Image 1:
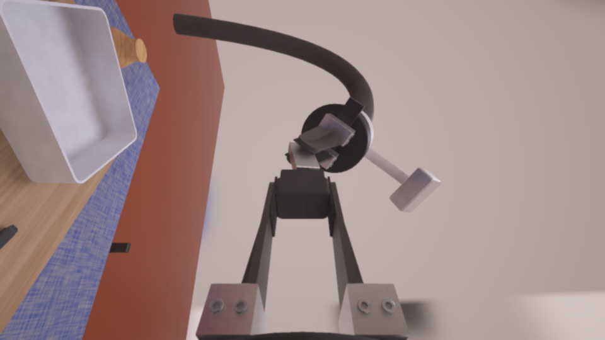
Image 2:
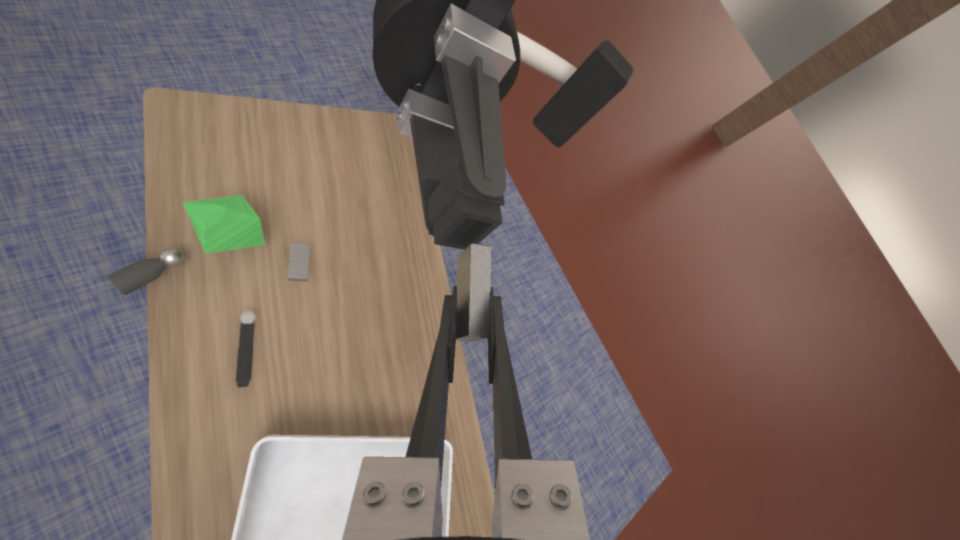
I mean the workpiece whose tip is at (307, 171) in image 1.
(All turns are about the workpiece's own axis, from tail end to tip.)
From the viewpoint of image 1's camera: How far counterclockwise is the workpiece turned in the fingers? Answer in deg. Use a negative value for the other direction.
20

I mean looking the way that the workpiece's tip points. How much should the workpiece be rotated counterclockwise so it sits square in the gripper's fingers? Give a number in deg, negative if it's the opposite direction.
20
